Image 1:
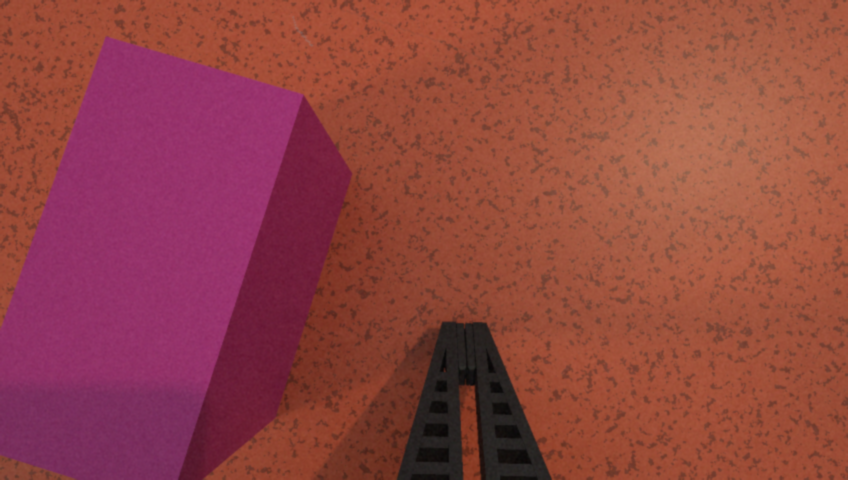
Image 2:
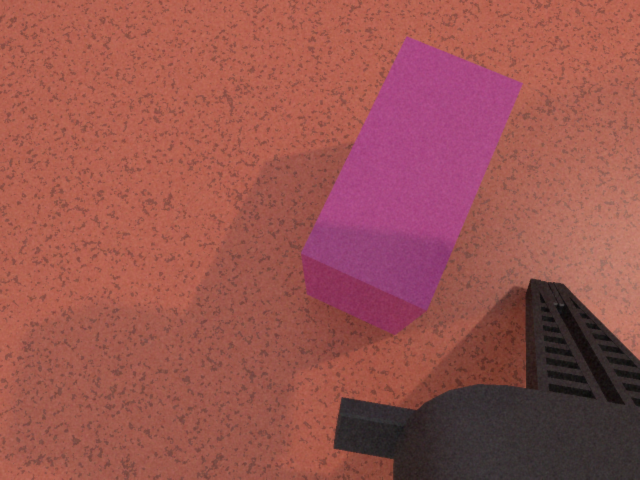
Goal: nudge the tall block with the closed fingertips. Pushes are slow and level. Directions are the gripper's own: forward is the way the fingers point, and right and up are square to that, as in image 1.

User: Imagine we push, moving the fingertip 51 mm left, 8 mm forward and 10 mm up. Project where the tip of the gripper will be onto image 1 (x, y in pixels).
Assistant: [267, 278]

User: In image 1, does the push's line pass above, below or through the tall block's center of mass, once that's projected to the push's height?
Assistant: Through it

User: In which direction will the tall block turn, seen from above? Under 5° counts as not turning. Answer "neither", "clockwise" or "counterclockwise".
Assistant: neither
